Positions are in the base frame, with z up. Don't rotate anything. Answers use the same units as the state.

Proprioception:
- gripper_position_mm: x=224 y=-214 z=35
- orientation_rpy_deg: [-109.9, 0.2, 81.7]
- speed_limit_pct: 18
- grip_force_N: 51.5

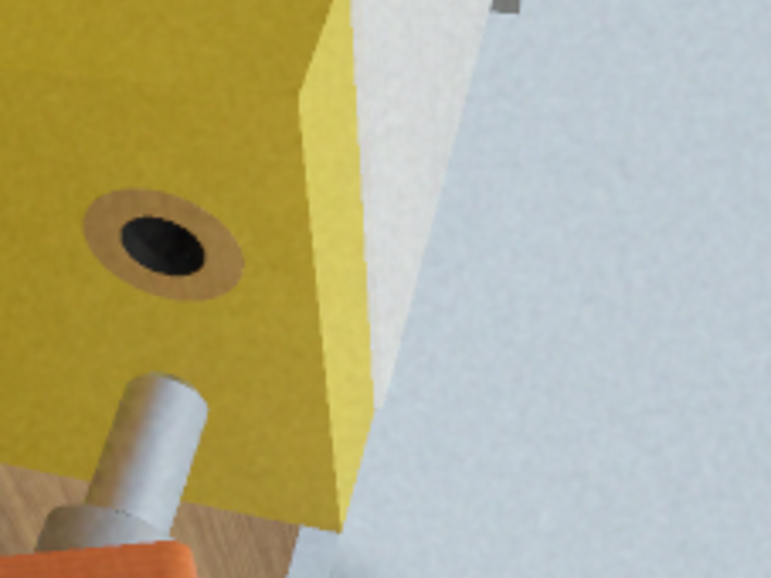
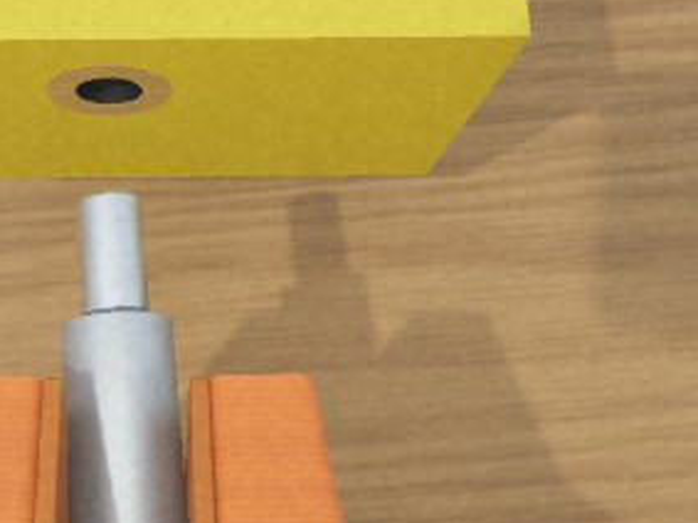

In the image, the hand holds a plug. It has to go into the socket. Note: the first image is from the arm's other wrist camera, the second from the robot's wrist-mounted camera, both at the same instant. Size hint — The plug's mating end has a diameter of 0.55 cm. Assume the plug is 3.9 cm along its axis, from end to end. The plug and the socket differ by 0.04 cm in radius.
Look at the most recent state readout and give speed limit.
18%
